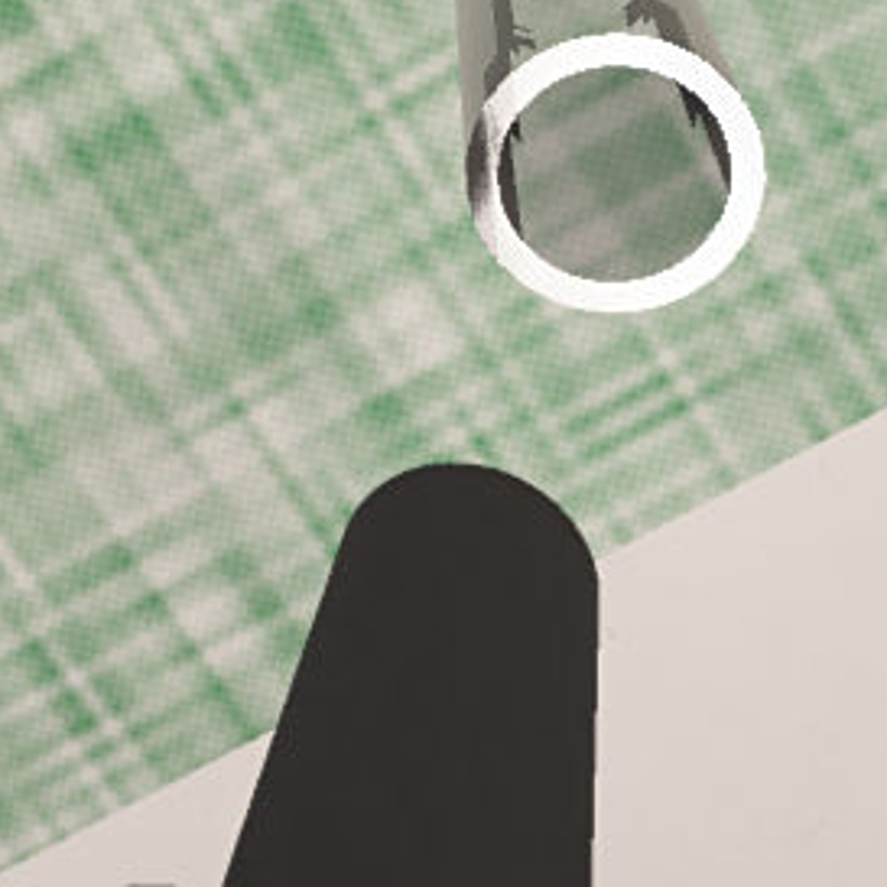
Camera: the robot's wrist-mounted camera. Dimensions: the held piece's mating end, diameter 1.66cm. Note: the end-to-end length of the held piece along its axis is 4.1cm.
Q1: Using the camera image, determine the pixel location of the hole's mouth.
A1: (614, 175)
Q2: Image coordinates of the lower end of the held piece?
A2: (467, 582)
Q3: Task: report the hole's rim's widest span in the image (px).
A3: 235
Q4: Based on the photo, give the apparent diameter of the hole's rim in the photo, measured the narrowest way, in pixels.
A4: 216
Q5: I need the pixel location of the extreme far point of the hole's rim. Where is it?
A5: (627, 282)
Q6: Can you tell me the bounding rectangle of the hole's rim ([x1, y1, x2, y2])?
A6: [498, 65, 731, 282]
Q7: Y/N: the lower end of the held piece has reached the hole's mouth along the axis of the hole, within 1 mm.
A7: No
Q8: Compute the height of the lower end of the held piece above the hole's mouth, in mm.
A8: 28.6
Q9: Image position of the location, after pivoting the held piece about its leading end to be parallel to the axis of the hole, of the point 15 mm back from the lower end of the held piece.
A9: (475, 780)
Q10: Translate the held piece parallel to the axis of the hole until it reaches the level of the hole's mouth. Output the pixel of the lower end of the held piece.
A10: (456, 326)
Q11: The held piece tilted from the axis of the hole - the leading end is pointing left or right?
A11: Right
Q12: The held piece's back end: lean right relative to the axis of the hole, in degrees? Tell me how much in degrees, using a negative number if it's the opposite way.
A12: -8
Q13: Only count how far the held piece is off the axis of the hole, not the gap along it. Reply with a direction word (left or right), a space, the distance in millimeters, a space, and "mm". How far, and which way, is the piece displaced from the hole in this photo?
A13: left 13.0 mm
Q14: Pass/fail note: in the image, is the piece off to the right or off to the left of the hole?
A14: Off to the left
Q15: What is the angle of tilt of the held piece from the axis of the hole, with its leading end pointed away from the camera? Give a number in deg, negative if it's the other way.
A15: 2
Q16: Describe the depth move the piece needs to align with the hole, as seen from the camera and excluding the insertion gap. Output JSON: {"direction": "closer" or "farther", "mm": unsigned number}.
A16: {"direction": "closer", "mm": 10.5}
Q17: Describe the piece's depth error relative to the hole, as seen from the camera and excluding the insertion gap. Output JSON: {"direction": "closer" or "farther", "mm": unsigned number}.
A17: {"direction": "farther", "mm": 10.5}
